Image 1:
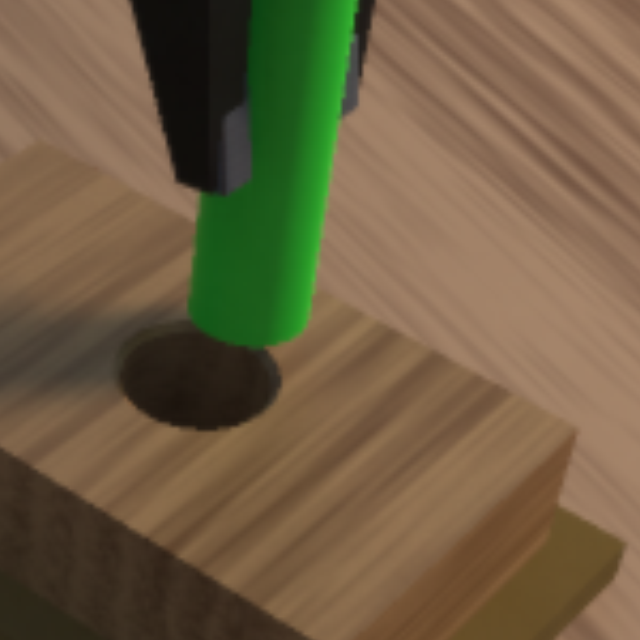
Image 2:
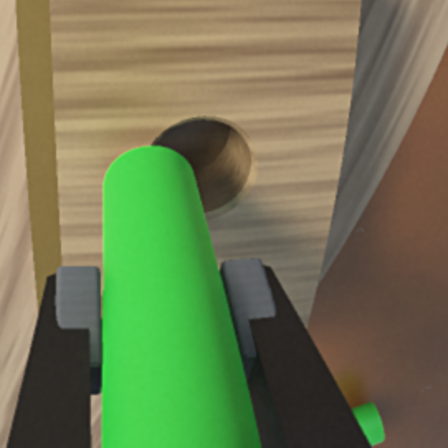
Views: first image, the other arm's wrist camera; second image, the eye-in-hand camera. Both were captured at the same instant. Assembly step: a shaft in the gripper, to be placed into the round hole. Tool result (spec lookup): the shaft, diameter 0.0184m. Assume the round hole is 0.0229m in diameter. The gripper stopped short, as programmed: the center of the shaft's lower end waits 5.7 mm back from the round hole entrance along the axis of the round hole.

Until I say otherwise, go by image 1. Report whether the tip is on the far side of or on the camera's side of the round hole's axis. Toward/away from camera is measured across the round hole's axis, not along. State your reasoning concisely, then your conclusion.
Image 1: tip at (248, 310), round hole at (196, 374)
Image 2: tip at (149, 186), round hole at (200, 171)
Let g be the gap along the axis, d the offset away from image 1's camera, and s the offset to the right in image 1
s ≈ 6.4 mm
In image 1 it looks 10.4 mm out along the axis: 0.77 g + 0.64 d - 0.01 s = 10.4
In image 2 it looks -10.6 mm across the axis (right is positive): -0.98 d - 0.19 s = -10.6
Solving: g = 5.6 mm, d = 9.6 mm
So: Far side
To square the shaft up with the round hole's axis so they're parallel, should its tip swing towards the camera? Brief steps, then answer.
If it were straight, the shaft would be seen about 52° from end-on
It's seen about 55° from end-on
Its rear end leans 55 - 52 = 3° away from the camera, so its tip points towards the camera
So: No
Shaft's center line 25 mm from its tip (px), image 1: (266, 167)
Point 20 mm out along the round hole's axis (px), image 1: (209, 266)
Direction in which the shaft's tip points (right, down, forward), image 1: [-0.07, 0.74, 0.67]
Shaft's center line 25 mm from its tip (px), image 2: (159, 265)
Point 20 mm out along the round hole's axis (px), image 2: (220, 223)
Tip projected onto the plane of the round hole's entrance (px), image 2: (146, 172)
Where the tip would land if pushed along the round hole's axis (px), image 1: (244, 339)
